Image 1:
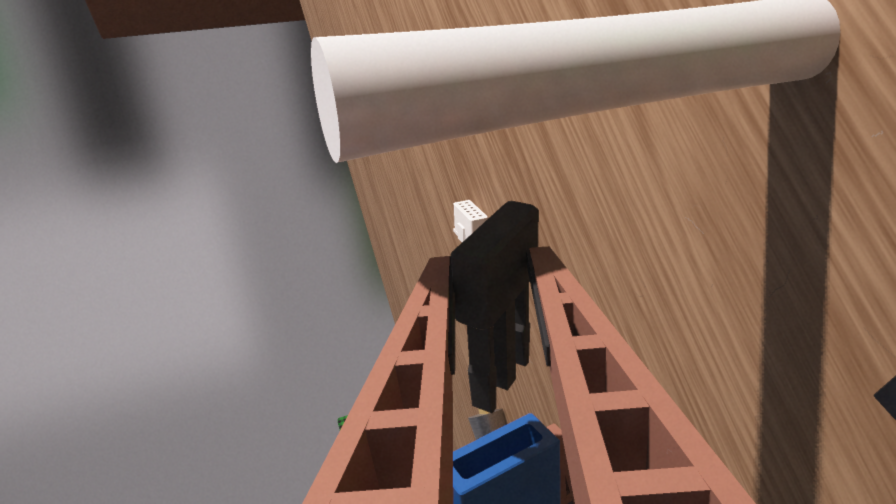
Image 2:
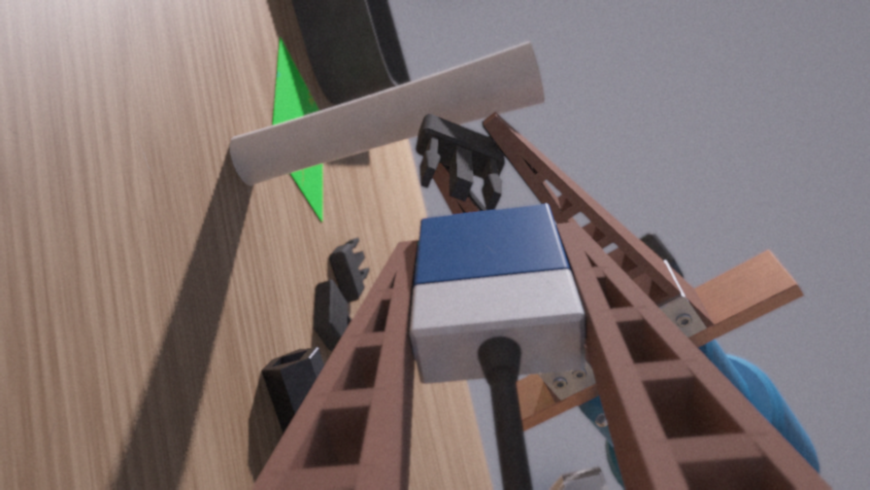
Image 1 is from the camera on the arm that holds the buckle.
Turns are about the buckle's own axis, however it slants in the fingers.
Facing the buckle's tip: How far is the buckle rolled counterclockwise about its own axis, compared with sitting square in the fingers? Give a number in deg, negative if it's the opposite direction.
31
